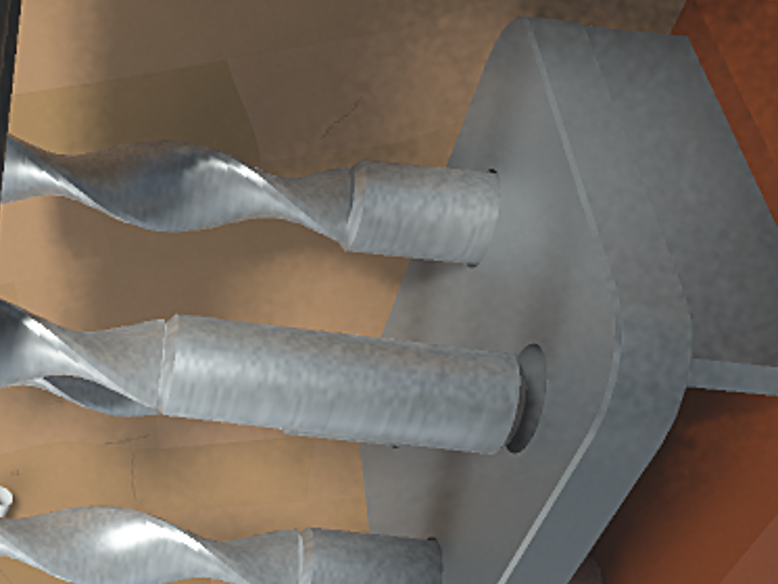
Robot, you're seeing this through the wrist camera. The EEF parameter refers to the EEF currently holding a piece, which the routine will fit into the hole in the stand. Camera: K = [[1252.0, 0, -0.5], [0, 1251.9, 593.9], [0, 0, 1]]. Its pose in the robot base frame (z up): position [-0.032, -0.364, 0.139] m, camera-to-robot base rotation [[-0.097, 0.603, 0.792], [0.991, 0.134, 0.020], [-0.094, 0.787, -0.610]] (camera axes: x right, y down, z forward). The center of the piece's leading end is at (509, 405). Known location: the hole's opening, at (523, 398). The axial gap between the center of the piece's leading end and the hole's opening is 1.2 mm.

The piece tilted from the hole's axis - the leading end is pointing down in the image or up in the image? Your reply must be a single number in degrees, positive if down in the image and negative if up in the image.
1
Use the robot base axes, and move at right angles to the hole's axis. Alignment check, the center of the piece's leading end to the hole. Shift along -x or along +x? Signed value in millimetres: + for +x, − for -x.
-0.6
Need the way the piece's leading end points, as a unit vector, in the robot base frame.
[-0.04, 1.00, 0.02]
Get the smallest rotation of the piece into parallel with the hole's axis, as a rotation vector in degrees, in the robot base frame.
[-1, 0, 0]
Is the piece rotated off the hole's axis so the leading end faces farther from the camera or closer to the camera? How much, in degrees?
1° closer
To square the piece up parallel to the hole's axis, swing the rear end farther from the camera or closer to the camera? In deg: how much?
1° closer
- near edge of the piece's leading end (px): (524, 407)
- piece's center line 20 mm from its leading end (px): (305, 380)
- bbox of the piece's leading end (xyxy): [493, 364, 526, 445]
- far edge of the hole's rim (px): (503, 397)
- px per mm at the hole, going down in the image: 10.4
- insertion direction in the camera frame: [0.99, 0.11, -0.01]
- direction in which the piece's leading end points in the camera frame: [0.99, 0.12, -0.03]
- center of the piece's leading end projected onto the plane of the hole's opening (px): (521, 406)
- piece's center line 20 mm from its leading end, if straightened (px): (306, 383)
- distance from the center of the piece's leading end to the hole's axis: 0.8 mm
